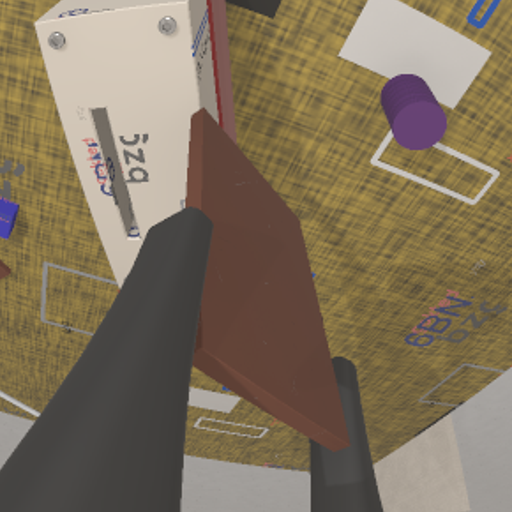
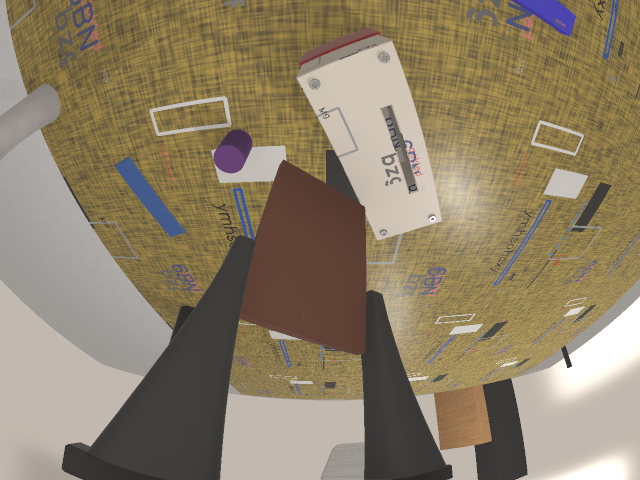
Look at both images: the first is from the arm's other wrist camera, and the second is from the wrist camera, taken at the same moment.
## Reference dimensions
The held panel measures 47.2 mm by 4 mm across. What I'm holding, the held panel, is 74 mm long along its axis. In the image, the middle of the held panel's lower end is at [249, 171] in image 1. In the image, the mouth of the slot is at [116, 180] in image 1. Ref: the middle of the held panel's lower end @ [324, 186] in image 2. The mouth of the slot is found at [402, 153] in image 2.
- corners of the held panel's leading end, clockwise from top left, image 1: [191, 115], [203, 106], [299, 219], [288, 225]
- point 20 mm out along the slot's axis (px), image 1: [99, 225]
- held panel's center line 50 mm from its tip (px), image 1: [267, 308]
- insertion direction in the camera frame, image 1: [-0.03, -0.70, 0.71]
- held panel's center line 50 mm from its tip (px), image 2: [312, 275]
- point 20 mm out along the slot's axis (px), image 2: [412, 177]
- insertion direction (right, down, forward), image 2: [0.02, -0.72, 0.69]
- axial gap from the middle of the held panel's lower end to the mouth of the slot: 2 mm
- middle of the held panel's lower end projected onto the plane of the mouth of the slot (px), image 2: [324, 184]
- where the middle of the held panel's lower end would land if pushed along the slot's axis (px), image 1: [249, 167]
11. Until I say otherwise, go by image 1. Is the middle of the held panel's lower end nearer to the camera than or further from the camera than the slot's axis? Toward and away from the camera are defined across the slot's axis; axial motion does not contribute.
nearer
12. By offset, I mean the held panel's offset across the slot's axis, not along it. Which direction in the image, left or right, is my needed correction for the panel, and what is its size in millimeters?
Left, 37 mm
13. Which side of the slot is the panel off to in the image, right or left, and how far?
Right, 37 mm
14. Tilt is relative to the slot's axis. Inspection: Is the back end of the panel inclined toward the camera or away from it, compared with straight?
The back end is inclined 3.6° toward the camera.
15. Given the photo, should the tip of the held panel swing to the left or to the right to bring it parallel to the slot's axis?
right
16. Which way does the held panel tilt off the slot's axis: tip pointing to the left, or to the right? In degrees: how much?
left, 4.7°
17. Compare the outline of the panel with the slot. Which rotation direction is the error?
Counterclockwise
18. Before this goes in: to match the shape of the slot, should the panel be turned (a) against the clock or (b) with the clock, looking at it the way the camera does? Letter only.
b
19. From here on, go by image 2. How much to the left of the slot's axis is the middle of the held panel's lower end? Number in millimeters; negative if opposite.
39
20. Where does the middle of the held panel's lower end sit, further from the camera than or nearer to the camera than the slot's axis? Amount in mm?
further, 9 mm
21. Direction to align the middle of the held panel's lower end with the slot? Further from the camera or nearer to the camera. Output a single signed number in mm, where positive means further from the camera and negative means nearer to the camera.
-9
